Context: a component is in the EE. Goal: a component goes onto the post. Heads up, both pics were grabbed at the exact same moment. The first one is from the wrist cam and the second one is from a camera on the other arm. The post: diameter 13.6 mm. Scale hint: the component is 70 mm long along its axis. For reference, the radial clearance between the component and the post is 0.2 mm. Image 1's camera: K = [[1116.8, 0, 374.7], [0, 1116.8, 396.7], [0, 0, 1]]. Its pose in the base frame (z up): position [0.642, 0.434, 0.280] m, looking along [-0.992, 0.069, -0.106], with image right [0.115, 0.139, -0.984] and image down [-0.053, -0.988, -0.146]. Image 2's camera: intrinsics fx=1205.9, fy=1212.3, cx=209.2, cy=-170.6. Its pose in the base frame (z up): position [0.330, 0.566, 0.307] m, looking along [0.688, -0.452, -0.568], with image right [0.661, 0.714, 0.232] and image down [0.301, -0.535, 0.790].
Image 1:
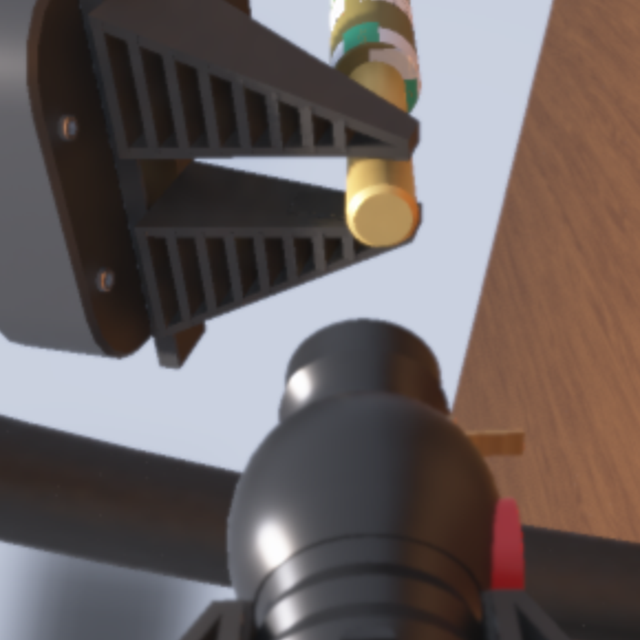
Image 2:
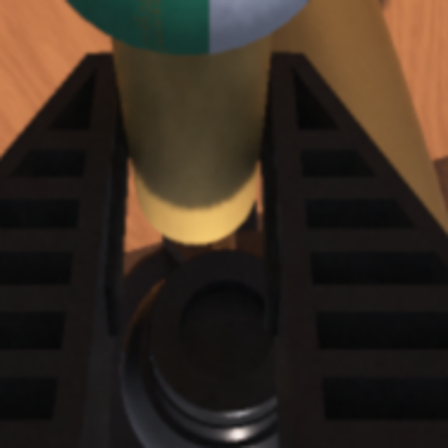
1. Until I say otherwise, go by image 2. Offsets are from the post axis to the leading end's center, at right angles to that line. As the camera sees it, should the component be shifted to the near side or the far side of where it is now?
the far side
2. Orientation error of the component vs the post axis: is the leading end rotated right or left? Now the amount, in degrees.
0°
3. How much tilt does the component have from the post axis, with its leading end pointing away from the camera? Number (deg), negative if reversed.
0
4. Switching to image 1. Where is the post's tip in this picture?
(382, 219)
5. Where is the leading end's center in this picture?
(363, 381)
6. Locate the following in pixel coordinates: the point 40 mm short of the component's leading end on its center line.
(368, 584)
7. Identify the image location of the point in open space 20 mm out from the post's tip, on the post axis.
(386, 277)
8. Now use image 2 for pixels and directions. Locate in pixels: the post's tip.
(196, 184)
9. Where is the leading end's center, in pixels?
(226, 328)
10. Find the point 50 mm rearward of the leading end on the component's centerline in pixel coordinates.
(223, 387)
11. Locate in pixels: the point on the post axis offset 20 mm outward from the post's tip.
(197, 234)
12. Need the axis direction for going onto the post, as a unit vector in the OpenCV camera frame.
[0.00, -0.56, -0.83]
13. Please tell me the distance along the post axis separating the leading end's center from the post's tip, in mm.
54.1 mm
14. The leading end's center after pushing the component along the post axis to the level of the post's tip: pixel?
(232, 223)
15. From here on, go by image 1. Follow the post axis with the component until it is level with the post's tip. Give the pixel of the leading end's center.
(359, 201)
